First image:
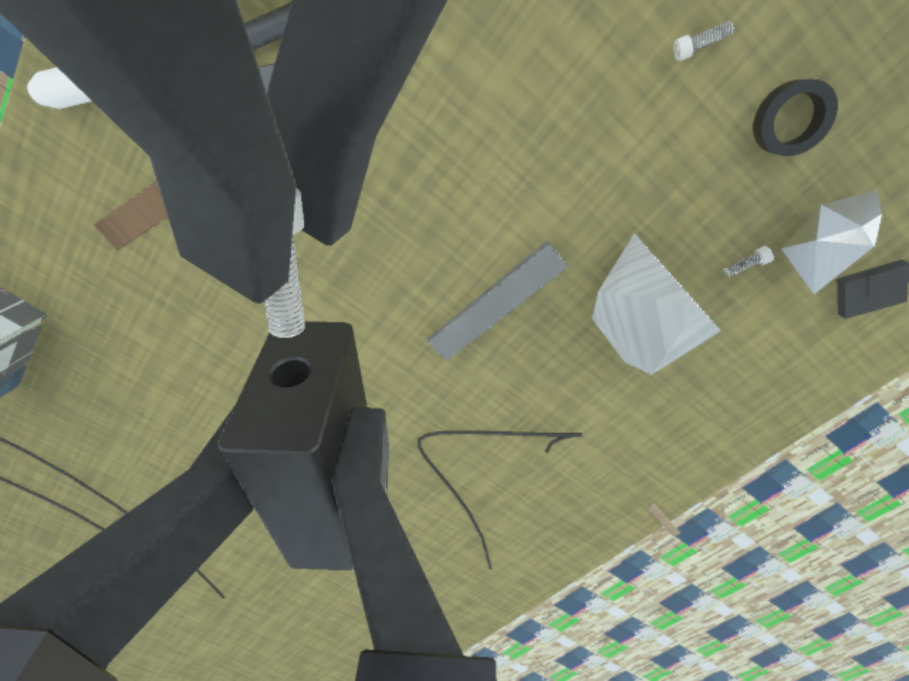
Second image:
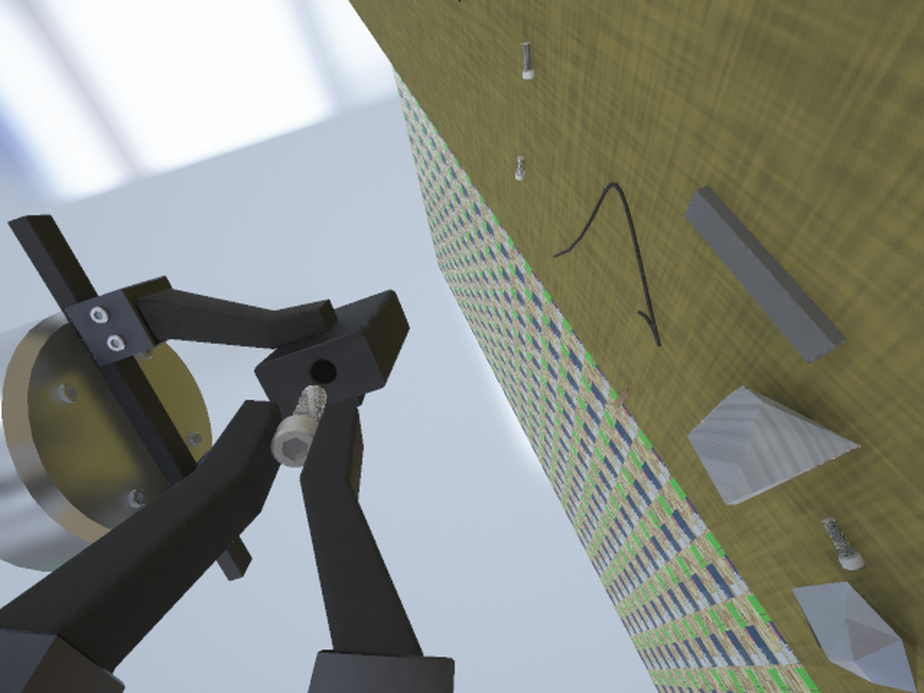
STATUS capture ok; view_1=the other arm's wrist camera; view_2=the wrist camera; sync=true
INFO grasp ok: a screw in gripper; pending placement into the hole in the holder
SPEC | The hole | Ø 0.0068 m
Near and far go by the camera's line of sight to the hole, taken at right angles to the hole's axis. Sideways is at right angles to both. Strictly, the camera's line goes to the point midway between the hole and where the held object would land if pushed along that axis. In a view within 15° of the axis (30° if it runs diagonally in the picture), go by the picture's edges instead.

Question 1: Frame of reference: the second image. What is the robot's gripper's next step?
Swing the screw's tail end 9 degrees left, pivoting on its leading end. Shift the screw 0.9 mm left and 1.6 mm toward the top of the picture. Then push it straight in.

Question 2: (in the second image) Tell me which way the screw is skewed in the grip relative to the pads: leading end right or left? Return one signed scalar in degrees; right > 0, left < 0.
-9

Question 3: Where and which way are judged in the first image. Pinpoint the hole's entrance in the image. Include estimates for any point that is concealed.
[290, 371]

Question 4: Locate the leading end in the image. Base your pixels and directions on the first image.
[287, 328]

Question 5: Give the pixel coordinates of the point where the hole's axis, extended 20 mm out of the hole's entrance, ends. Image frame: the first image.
[260, 284]

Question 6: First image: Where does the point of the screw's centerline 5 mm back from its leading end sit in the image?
[283, 303]

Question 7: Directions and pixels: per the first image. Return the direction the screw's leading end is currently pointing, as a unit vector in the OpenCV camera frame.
[-0.08, 0.82, 0.57]

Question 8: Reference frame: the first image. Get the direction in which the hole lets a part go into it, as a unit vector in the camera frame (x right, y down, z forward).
[-0.01, 0.73, 0.69]

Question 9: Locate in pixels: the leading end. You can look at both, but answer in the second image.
[314, 395]

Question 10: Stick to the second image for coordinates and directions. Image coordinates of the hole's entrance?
[323, 372]

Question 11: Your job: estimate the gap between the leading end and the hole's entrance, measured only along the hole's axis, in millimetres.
10.5

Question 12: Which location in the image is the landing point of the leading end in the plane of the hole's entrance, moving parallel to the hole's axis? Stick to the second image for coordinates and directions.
[327, 378]

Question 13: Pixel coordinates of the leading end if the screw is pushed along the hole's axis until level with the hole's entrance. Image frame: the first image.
[300, 370]

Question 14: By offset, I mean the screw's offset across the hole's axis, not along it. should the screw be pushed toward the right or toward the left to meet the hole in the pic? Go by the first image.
toward the left

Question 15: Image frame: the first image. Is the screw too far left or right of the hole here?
right

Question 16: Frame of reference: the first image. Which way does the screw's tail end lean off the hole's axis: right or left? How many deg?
7 degrees right

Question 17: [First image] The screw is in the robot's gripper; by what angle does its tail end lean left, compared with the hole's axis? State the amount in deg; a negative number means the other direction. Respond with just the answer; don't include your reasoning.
-7
